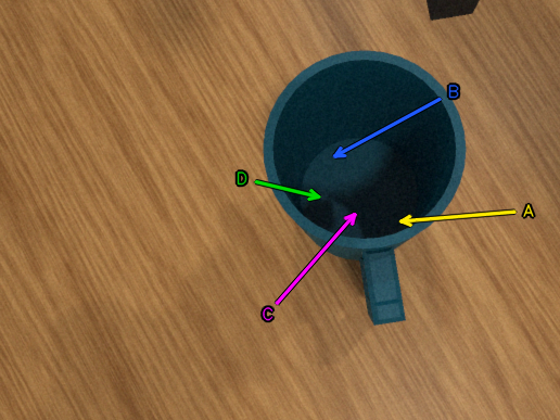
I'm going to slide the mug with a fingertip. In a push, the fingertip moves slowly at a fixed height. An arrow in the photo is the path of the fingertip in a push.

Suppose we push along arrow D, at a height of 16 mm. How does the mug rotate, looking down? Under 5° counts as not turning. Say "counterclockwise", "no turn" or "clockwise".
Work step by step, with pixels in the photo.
The push goes from (256, 181) to (318, 196).
In the photo, it goes mostly right.
The center of mass is at (362, 193). Projected to the push's height, it's at (361, 202).
The push's line passes through the center of mass.
Pushing right, through the center of mass, slides it with almost no turn.
Answer: no turn
